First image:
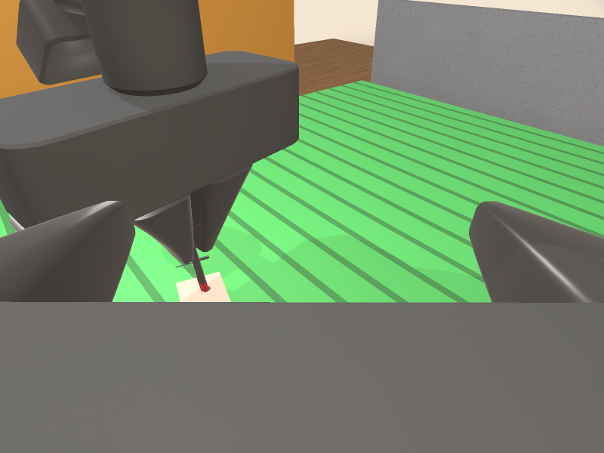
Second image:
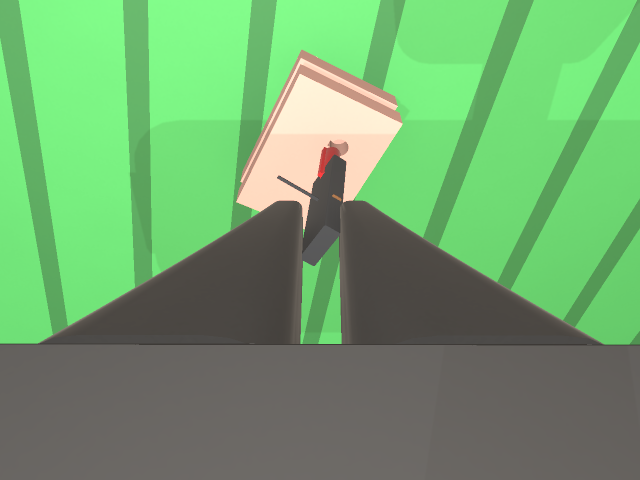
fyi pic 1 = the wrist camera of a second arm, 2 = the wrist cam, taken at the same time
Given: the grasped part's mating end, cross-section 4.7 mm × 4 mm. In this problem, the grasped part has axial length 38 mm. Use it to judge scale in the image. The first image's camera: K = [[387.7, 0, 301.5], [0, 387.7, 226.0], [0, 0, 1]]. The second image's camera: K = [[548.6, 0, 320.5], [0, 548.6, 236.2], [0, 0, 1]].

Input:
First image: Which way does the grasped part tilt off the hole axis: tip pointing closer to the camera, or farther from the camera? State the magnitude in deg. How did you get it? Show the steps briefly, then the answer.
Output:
If it were straight, the grasped part would be seen about 47° from end-on
It's seen about 47° from end-on
Its tail end leans 47 - 47 = 0°
Answer: 0°
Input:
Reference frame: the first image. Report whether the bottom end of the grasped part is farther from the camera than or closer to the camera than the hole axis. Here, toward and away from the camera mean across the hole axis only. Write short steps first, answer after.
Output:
The first image: tip at (205, 290), hole at (207, 288)
The second image: tip at (332, 153), hole at (339, 147)
Let g be the gap along the axis, d the offset away from the first image's camera, and s the offset to the right in the first image
s ≈ -0.9 mm
In the first image it looks -0.7 mm out along the axis: 0.74 g + 0.68 d = -0.7
In the second image it looks 1.2 mm out along the axis: 0.47 g - 0.71 d + 0.52 s = 1.2
Solving: g = 0.8 mm, d = -1.9 mm
Answer: Closer
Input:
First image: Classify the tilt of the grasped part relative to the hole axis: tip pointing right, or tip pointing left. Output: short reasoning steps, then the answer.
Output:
Tip at (205, 290)
20 mm back along its center line: (197, 265)
If it were straight, that would be at (200, 264)
The difference has a component of 3.3 px left
At about 1.82 px/mm, that's 3.3 / 1.82 = 1.8 mm
Its tail end leans asin(1.8 / 20) = 5° that way, so its tip points right
Answer: Right
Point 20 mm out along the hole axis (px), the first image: (202, 263)
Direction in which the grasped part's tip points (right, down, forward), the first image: [0.08, 0.79, 0.61]
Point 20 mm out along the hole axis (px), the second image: (342, 192)
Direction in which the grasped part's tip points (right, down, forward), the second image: [0.08, -0.58, 0.81]
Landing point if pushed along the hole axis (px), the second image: (332, 151)
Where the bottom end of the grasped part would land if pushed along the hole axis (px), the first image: (205, 291)
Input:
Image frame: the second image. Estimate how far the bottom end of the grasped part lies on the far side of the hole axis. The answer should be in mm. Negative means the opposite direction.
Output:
1.0
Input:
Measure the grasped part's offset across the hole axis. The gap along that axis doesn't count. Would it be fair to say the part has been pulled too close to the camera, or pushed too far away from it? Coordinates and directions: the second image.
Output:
pushed
